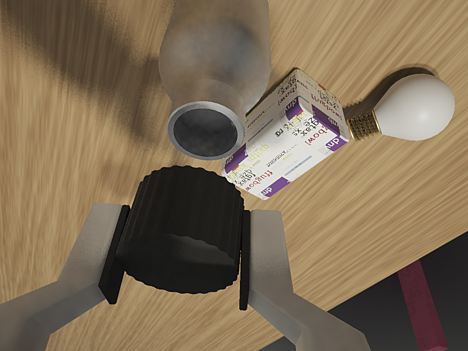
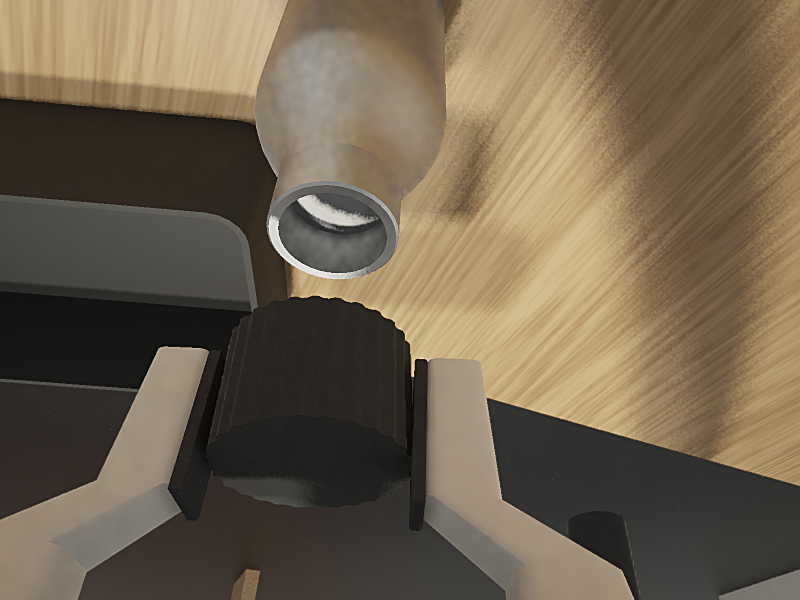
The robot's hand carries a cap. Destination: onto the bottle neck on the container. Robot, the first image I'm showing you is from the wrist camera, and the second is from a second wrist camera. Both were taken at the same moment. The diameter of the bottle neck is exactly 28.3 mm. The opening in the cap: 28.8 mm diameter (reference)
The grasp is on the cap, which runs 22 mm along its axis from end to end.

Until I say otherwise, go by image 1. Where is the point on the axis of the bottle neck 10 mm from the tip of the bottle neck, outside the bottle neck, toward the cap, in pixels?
(202, 153)
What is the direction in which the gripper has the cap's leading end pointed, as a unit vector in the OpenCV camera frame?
[0.09, -0.74, 0.67]
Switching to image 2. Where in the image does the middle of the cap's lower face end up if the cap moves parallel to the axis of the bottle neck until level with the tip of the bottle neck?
(339, 236)
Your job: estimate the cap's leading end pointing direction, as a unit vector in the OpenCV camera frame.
[-0.01, -0.76, 0.65]
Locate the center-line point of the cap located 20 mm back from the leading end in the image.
(311, 456)
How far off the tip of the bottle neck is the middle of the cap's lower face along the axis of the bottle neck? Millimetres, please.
31 mm
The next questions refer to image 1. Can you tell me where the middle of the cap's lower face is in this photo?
(191, 202)
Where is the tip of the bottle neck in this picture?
(205, 134)
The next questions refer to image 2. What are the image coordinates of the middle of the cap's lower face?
(321, 354)
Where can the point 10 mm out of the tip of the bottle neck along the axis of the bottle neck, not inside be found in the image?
(327, 269)
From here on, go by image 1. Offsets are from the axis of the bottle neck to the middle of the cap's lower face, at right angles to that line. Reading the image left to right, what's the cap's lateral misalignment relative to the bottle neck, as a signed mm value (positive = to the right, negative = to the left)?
-1 mm
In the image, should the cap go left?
No
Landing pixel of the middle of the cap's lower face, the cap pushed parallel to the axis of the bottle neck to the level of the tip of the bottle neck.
(201, 133)
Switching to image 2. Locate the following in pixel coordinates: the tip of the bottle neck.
(332, 235)
